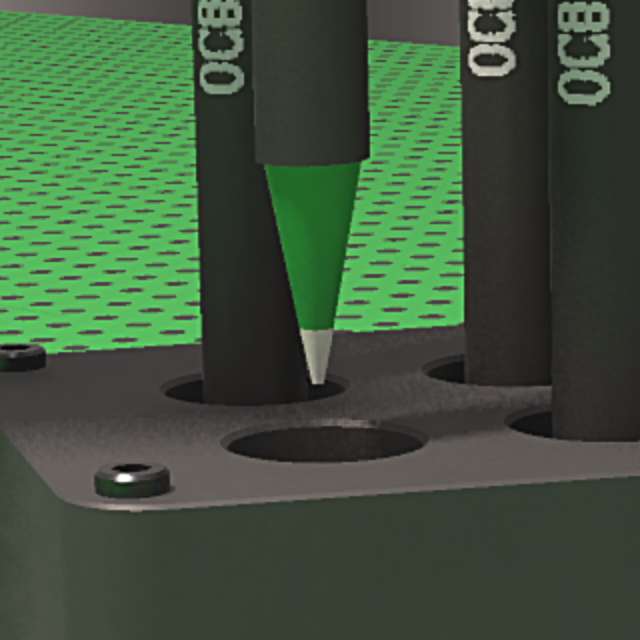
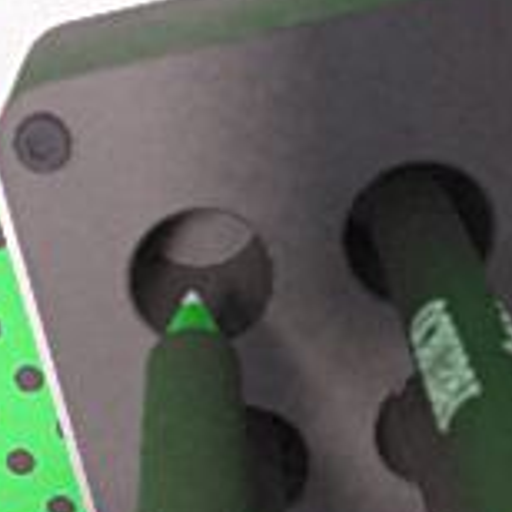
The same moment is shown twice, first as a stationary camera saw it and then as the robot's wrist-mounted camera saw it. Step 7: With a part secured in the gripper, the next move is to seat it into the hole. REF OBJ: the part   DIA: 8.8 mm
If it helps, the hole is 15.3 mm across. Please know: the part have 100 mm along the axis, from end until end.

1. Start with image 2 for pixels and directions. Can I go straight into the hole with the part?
Yes. It's lined up and straight, so guide it straight in.
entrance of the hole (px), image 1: (324, 440)
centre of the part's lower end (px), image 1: (318, 383)
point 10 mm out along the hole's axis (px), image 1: (321, 316)
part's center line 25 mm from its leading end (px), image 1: (310, 66)
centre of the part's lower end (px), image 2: (192, 296)
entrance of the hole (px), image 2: (201, 282)
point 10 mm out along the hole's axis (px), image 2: (202, 320)
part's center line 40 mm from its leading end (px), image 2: (193, 493)
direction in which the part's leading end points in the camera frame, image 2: [0.01, -0.53, 0.85]
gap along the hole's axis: 4.8 mm
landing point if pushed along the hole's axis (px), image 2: (192, 278)
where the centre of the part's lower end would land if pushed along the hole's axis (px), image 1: (319, 443)
